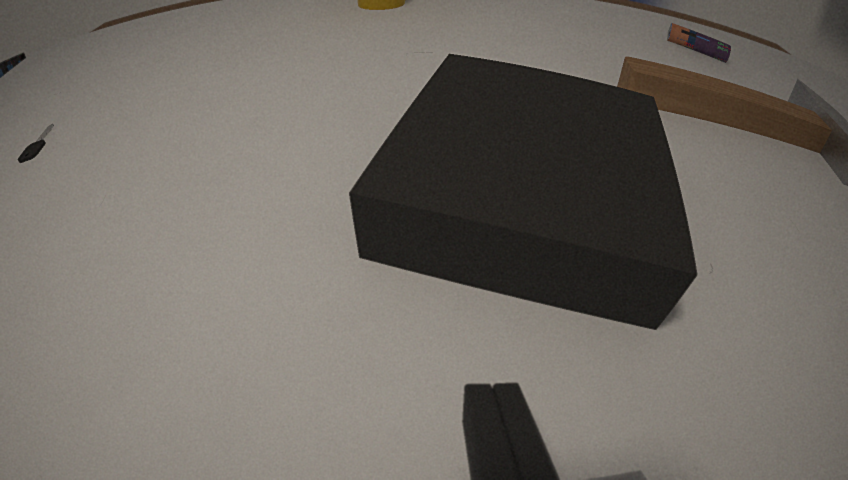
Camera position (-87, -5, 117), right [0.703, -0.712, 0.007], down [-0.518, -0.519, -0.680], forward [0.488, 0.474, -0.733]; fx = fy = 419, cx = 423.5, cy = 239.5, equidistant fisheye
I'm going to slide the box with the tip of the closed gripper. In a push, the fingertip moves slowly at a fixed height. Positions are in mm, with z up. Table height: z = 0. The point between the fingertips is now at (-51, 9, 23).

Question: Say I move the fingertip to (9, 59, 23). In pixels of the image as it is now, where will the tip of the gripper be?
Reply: (484, 186)

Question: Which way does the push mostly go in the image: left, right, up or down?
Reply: up

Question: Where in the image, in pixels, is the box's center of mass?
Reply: (537, 159)

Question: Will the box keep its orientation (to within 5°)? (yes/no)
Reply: no

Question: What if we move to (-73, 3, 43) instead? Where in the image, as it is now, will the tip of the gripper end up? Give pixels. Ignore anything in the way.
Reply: (449, 466)

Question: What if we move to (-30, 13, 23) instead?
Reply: (526, 334)

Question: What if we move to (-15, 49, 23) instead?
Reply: (462, 235)

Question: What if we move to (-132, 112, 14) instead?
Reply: (87, 335)
